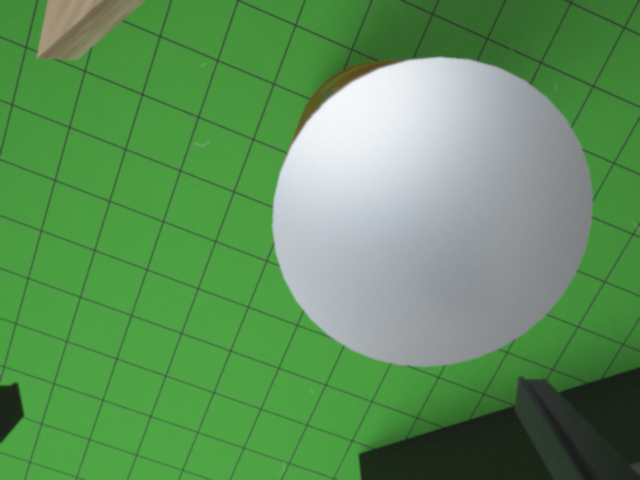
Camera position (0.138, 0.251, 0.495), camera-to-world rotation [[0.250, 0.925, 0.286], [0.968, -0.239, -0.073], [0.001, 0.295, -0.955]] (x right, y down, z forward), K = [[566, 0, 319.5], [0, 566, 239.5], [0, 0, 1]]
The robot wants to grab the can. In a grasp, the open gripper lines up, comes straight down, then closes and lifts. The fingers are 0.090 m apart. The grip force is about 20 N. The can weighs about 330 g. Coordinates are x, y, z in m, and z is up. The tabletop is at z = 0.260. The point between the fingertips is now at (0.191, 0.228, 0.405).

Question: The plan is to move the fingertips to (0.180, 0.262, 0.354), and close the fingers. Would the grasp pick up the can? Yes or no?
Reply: Yes

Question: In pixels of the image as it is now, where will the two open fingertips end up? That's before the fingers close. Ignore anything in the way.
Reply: (226, 220) and (576, 216)

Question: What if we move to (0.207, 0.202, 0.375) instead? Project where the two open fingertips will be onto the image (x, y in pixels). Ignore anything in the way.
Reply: (10, 407) and (378, 402)

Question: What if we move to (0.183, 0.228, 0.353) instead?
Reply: (106, 261) and (446, 257)

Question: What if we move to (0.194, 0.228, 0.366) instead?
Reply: (103, 321) and (466, 317)

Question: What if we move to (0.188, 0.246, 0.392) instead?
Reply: (129, 331) and (580, 325)
